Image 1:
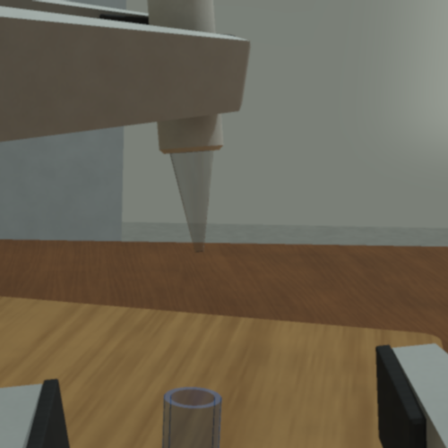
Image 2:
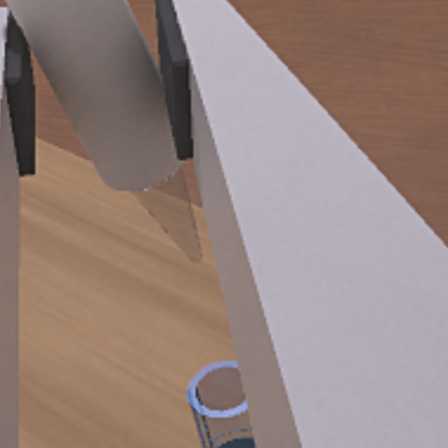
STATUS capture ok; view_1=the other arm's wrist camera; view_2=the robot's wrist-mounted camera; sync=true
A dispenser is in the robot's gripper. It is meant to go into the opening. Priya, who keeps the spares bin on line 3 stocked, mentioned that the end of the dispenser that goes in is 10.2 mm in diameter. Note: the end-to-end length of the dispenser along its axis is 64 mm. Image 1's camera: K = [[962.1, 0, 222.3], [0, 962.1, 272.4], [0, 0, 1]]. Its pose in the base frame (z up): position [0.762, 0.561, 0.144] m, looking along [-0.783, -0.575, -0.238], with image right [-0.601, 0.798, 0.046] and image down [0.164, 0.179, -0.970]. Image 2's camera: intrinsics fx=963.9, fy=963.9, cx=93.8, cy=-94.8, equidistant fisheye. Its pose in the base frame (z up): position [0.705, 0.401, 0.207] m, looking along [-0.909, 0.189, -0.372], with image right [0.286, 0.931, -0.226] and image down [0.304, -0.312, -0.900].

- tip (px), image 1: (199, 251)
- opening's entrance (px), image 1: (192, 397)
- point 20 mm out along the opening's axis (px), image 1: (196, 318)
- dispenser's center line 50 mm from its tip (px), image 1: (182, 32)
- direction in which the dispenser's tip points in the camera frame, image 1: [0.07, 0.99, 0.12]
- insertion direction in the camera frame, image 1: [-0.05, 0.97, 0.24]
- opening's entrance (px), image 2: (223, 388)
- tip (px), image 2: (197, 258)
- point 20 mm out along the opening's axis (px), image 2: (207, 321)
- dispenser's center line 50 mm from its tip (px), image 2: (77, 21)
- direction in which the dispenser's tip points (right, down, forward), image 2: [0.39, 0.84, 0.37]
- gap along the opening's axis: 0.0364 m
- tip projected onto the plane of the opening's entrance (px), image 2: (228, 389)
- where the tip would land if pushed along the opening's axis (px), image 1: (193, 398)
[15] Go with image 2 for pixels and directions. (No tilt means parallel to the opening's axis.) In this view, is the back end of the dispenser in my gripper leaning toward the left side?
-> Yes
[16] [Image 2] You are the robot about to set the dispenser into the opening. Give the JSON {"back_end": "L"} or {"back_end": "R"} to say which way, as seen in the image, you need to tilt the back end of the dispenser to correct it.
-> {"back_end": "R"}
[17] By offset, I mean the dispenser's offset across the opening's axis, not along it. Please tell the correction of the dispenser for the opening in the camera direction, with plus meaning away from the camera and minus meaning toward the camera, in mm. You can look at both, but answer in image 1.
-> +0.9 mm
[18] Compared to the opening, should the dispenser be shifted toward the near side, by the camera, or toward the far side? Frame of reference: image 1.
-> Toward the far side, 0.9 mm.
